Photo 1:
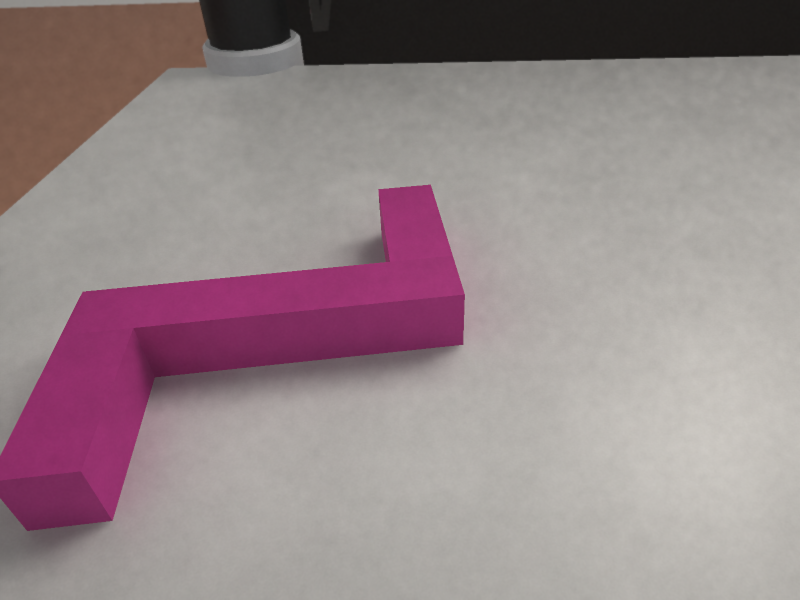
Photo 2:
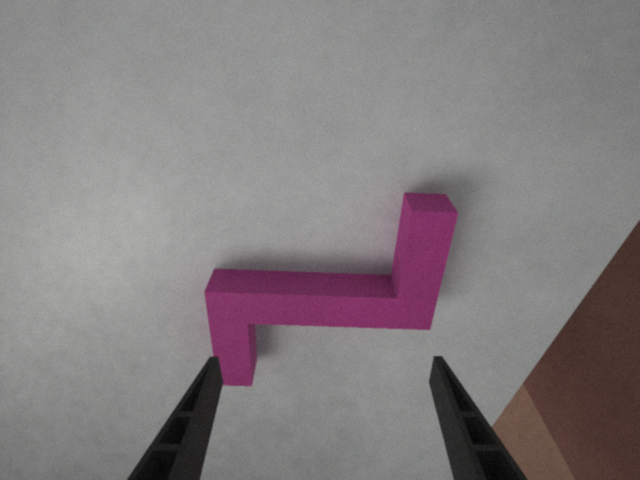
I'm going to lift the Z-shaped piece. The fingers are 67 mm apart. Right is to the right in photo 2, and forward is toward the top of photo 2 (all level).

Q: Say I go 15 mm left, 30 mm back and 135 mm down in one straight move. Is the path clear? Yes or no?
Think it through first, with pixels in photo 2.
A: Path of the gripper's tip: (325, 369) to (301, 239)
Height above the table: 145 mm to 9 mm
Nothing is in the way.
Answer: Yes
